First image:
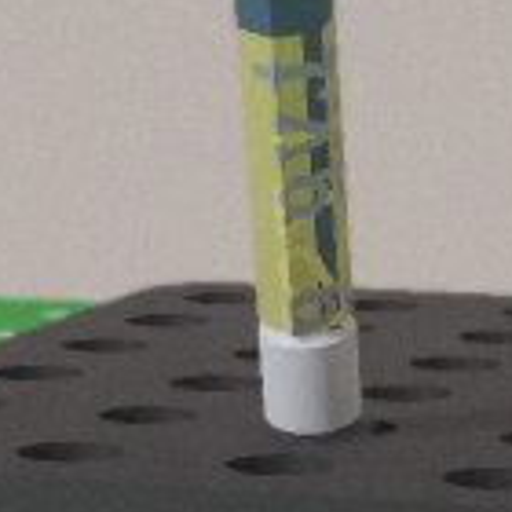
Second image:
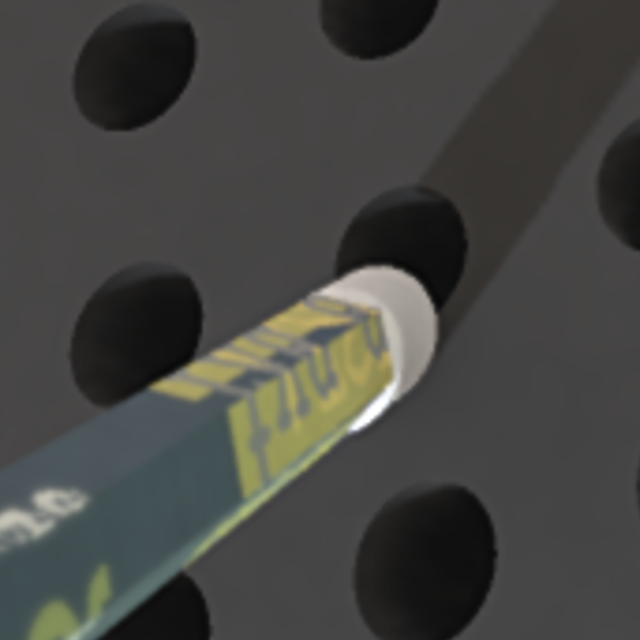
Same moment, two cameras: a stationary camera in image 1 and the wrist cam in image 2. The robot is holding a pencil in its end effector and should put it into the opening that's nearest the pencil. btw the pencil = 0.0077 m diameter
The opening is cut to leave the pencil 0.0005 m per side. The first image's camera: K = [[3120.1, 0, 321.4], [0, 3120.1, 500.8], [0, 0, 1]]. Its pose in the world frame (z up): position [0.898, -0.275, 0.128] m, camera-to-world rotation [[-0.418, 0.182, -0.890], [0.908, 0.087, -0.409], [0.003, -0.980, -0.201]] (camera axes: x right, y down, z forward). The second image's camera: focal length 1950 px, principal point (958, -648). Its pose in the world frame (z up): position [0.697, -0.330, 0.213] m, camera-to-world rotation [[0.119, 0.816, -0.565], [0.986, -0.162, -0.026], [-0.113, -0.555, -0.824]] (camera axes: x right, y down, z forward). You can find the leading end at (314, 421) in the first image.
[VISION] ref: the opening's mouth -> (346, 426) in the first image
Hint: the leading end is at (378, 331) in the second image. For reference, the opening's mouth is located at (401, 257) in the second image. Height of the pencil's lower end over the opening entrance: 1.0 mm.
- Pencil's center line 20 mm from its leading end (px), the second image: (269, 405)
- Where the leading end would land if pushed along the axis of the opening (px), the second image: (384, 333)
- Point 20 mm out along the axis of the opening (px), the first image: (347, 181)
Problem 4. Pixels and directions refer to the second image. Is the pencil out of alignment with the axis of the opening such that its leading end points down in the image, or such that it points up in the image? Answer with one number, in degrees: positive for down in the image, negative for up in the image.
-13.8
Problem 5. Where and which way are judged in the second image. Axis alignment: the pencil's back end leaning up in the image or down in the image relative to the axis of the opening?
Down
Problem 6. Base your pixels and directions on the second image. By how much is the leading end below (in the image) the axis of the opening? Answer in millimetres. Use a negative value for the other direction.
4.2
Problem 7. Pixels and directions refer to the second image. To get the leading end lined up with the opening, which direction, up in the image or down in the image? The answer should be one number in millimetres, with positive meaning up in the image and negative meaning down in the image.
4.2
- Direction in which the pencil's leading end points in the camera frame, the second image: [0.00, 0.29, 0.96]
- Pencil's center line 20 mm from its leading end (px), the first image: (298, 193)
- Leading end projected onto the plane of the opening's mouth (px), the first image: (314, 434)
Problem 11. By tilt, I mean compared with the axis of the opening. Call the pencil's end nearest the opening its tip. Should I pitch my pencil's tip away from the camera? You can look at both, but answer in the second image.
No.
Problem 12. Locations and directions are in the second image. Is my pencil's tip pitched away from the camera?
Yes.
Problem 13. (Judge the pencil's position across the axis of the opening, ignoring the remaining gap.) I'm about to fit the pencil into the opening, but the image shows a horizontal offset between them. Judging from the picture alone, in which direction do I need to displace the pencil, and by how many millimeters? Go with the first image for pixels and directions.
Right, 2.6 mm.
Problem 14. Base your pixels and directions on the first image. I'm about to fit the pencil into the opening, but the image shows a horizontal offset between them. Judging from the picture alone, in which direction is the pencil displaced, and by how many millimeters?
Left, 2.6 mm.
